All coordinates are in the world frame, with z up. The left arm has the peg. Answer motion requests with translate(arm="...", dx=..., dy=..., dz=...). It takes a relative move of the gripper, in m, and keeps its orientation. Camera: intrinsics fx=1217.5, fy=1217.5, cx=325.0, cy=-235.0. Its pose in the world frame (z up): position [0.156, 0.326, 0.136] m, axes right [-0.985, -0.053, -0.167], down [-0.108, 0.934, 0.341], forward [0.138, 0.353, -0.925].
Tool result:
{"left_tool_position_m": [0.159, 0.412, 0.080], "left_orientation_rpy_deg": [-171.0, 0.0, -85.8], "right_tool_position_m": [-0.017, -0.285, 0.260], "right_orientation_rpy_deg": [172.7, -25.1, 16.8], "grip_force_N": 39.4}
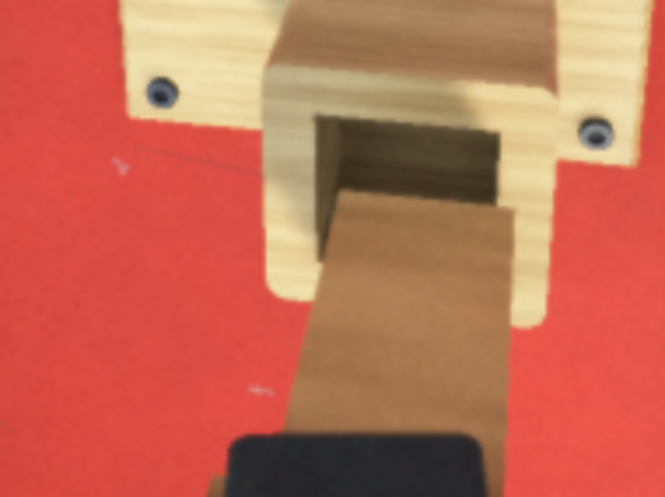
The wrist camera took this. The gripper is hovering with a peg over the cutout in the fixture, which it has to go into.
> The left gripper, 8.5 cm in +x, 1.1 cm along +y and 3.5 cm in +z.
translate(arm="left", dx=0.085, dy=0.011, dz=0.035)

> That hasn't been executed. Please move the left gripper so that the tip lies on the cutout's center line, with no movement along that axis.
translate(arm="left", dx=0.003, dy=-0.005, dz=0.000)
